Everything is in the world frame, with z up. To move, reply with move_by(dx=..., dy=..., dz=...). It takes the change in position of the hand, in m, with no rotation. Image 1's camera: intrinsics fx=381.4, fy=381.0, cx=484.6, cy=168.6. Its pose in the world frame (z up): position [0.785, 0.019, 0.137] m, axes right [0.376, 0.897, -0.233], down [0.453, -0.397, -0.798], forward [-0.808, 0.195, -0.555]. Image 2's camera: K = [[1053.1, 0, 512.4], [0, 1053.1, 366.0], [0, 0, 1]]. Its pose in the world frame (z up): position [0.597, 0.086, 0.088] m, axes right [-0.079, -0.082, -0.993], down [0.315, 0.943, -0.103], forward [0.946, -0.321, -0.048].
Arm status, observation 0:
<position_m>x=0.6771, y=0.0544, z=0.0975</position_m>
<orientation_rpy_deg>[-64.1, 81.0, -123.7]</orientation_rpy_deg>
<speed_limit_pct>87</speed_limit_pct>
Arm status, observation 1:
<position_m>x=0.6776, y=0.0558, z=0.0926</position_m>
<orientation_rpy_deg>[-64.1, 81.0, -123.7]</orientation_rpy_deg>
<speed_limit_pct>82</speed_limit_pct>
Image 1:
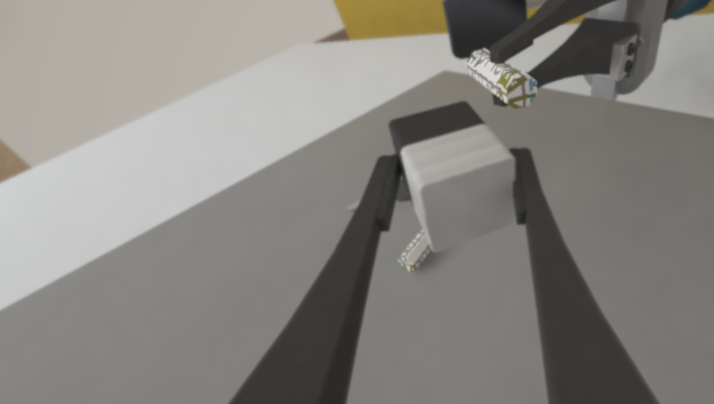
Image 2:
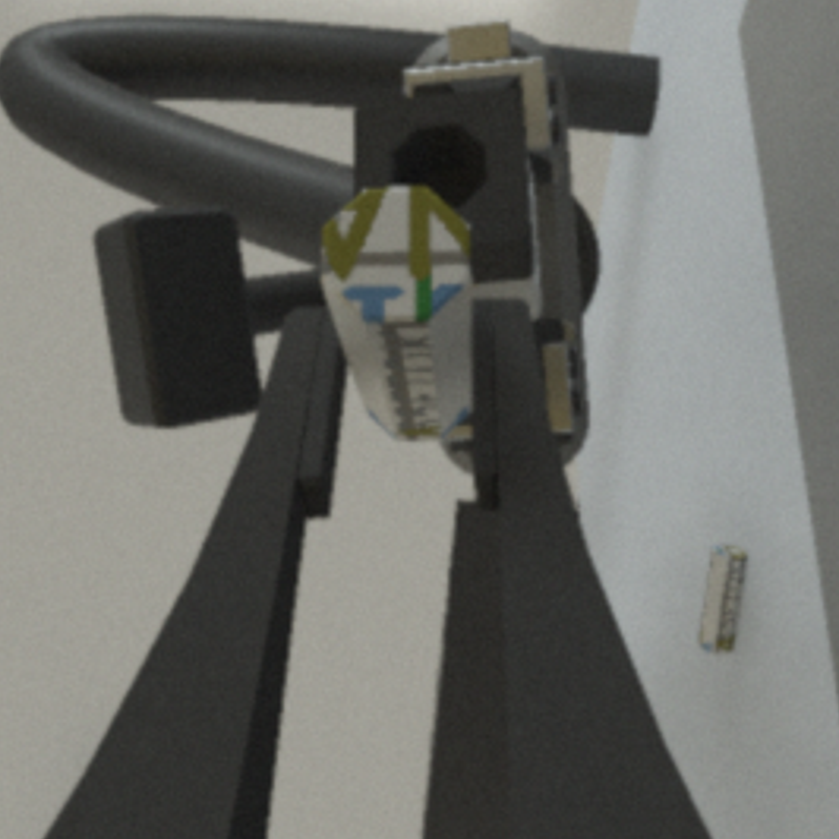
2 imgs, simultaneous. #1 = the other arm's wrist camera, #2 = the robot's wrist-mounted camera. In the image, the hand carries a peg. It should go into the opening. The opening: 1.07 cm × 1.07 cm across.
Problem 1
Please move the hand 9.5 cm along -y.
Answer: move_by(dx=0.0000, dy=-0.0950, dz=0.0000)
